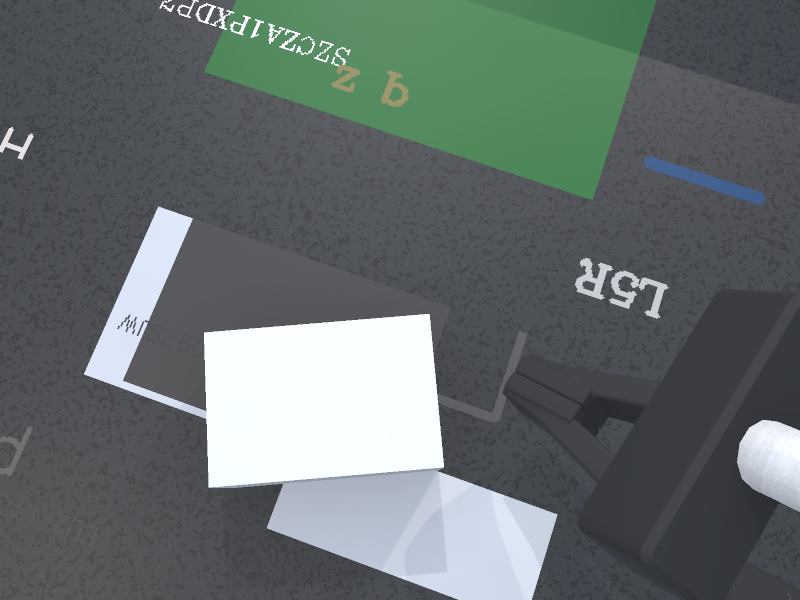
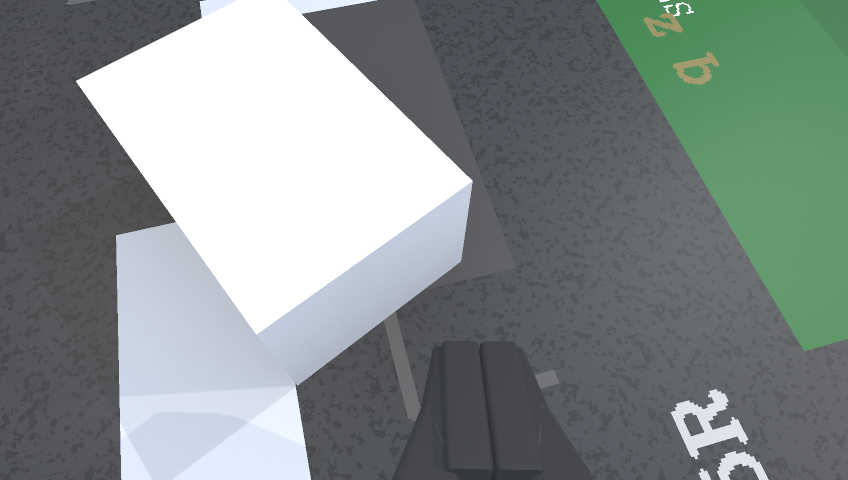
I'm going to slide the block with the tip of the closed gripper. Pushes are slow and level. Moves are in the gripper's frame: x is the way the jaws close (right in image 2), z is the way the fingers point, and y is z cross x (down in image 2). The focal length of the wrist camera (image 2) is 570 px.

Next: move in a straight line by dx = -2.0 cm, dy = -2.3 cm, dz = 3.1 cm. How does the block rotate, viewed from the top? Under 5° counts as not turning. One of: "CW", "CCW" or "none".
CCW

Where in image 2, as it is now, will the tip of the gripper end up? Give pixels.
(381, 207)

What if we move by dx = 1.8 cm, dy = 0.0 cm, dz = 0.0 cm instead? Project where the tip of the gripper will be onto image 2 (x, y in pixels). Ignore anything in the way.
(571, 386)

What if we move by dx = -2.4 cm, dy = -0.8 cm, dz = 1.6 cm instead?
(360, 302)

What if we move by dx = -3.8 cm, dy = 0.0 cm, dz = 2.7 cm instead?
(306, 304)

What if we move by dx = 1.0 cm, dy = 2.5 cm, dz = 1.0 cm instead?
(513, 443)
